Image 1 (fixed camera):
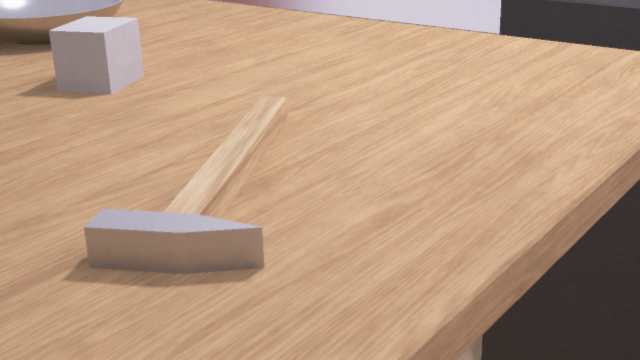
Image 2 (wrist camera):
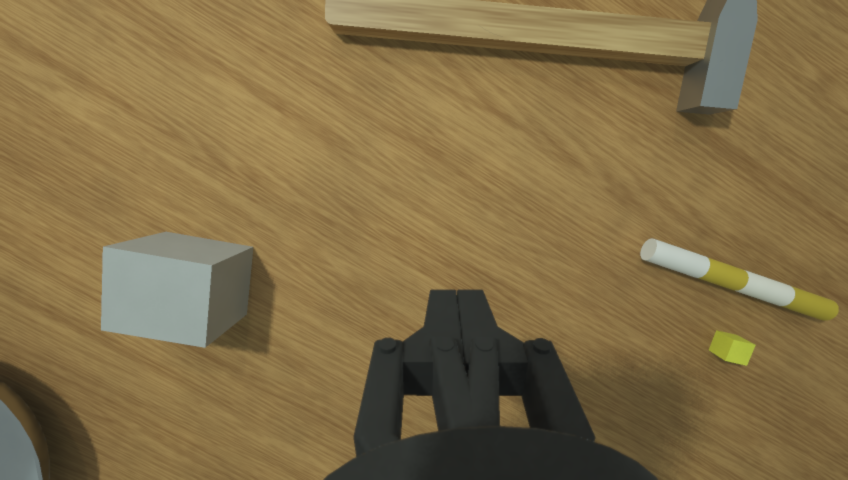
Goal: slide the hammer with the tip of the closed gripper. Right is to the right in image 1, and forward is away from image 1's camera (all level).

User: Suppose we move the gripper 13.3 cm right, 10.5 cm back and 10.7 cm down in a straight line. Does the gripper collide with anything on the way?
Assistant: No.
